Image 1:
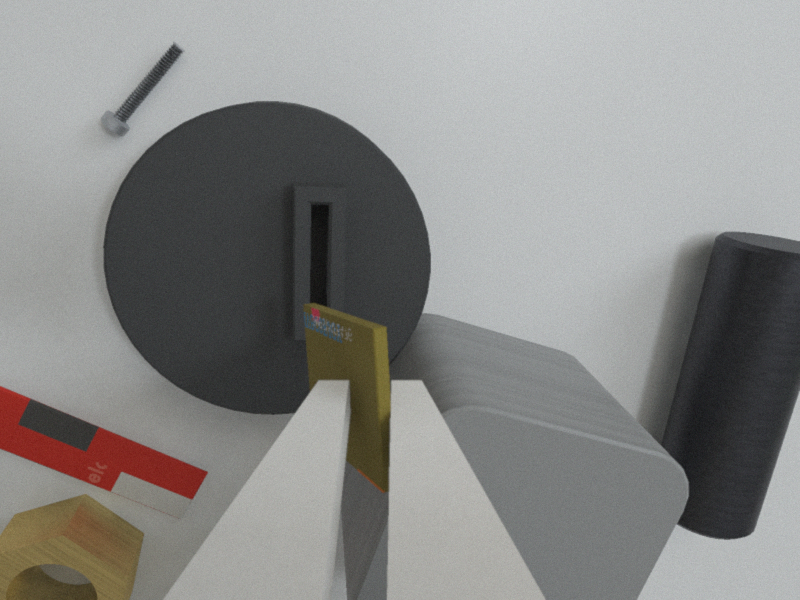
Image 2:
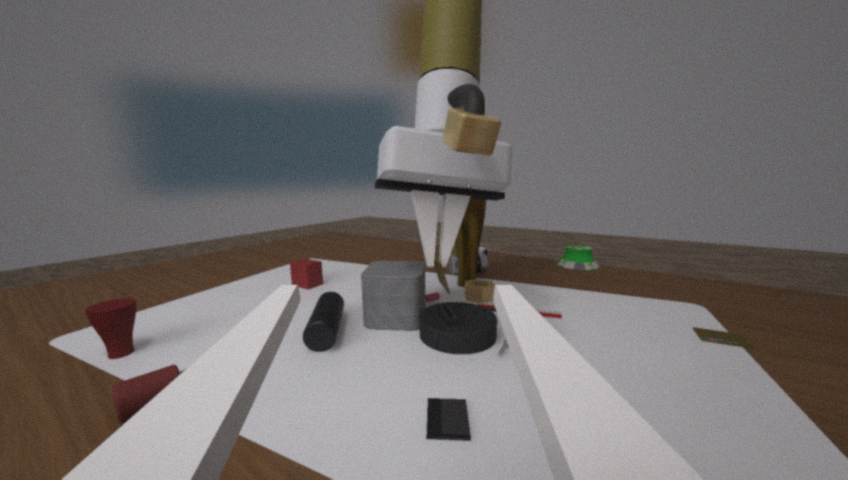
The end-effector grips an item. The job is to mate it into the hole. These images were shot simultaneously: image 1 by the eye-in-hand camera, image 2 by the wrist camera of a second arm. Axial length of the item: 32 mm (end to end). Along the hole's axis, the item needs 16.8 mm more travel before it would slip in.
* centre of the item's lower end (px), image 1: [313, 367]
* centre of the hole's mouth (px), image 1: [319, 267]
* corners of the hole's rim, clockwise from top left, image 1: [311, 204], [329, 205], [326, 326], [309, 326]
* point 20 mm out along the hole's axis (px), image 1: [320, 297]
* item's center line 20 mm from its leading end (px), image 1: [353, 392]
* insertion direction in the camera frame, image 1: [-0.13, -0.31, 0.94]
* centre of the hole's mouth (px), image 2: [447, 310]
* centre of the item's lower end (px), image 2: [444, 286]
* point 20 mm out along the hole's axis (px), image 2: [447, 288]
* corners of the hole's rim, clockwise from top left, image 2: [442, 305], [445, 305], [454, 316], [450, 316]
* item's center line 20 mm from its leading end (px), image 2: [438, 268]
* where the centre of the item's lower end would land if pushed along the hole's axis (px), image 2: [444, 304]
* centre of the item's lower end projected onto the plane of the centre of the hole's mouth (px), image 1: [313, 335]
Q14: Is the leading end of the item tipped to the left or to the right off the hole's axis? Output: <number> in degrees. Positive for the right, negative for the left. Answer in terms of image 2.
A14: 14
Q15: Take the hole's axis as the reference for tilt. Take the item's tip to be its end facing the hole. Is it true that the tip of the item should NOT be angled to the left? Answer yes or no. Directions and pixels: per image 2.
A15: no
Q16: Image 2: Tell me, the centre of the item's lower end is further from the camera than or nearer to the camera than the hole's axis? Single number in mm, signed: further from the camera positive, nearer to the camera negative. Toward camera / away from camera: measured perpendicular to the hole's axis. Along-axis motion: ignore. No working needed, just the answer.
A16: 14.4
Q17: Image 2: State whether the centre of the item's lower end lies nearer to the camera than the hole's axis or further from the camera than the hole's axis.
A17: further
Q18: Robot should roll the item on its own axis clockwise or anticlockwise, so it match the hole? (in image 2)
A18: clockwise
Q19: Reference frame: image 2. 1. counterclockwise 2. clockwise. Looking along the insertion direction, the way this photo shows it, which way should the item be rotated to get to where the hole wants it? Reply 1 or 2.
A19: 2
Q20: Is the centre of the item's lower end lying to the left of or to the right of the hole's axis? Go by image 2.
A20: left
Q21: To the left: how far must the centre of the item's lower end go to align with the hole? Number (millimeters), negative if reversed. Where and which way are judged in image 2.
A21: -3.0
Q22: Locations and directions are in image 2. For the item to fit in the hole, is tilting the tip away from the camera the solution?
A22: No
